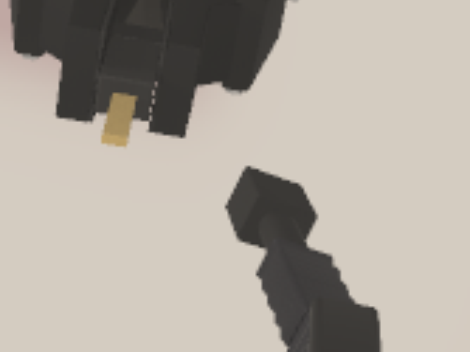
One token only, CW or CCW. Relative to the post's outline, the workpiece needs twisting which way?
CCW
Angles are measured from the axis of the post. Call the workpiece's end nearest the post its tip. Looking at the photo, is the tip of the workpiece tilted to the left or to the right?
To the left.
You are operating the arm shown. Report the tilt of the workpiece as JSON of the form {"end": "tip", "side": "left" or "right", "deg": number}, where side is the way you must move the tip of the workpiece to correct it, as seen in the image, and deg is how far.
{"end": "tip", "side": "right", "deg": 9.6}
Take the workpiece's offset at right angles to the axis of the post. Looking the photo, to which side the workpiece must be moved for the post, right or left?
Left
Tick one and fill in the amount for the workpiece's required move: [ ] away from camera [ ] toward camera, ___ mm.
Toward camera, 7 mm
